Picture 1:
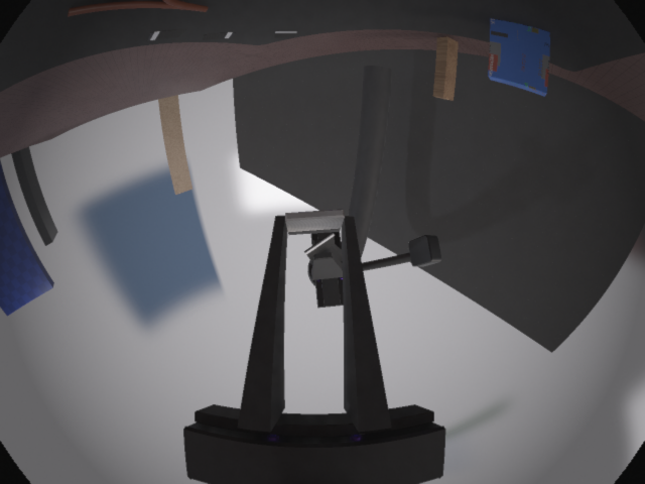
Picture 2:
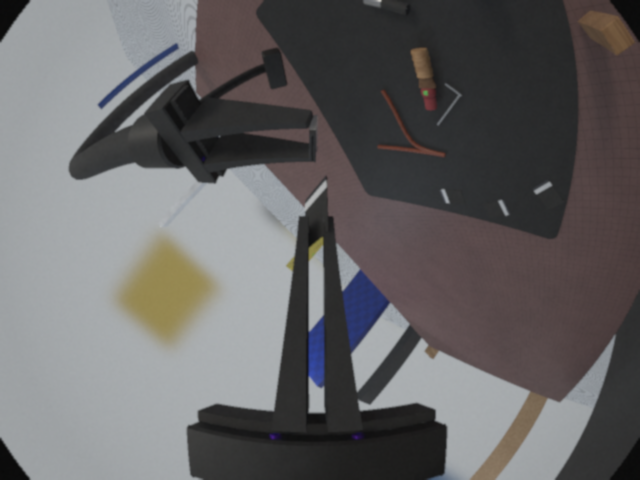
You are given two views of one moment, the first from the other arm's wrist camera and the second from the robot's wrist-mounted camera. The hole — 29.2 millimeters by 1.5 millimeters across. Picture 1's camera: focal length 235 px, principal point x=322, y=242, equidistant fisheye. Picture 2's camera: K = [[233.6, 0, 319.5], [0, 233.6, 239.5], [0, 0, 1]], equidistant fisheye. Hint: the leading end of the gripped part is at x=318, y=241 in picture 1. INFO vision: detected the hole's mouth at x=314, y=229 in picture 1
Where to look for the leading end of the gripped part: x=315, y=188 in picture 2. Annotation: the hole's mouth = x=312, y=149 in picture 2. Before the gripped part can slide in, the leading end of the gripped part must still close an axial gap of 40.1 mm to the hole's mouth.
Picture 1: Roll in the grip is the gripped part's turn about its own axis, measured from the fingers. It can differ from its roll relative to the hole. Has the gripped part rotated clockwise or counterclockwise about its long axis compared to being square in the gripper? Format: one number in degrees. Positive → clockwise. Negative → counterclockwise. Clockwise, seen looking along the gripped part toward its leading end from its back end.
29
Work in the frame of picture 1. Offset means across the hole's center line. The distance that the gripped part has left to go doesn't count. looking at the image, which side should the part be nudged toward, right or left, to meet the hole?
left
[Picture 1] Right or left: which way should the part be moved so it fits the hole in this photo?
left
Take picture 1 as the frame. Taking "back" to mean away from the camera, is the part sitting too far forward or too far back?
too far back
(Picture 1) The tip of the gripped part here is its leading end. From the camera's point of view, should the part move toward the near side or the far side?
Toward the near side.
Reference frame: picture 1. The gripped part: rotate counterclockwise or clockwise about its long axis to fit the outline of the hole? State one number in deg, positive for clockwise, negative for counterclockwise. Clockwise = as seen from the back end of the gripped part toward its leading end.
-29
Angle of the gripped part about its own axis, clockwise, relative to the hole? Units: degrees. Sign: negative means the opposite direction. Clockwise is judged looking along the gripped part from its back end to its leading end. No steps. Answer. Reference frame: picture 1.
29
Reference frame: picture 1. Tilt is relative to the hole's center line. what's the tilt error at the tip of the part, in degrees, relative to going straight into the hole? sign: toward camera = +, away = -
+4°
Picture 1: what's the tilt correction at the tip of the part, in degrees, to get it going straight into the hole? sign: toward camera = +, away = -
-4°
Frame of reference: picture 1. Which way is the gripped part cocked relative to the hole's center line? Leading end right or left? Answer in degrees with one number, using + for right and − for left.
-7
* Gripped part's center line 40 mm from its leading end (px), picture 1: x=322, y=252
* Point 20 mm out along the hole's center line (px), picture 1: x=313, y=239
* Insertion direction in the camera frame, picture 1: [0.05, -0.31, -0.95]
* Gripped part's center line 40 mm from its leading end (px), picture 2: x=315, y=241
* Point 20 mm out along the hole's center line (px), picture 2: x=310, y=169
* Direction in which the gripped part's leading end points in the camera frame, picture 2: [-0.01, -0.88, 0.48]
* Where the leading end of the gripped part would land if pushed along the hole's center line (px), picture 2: x=318, y=145
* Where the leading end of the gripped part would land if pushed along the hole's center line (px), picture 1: x=321, y=222
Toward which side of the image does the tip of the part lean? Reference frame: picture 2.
Left
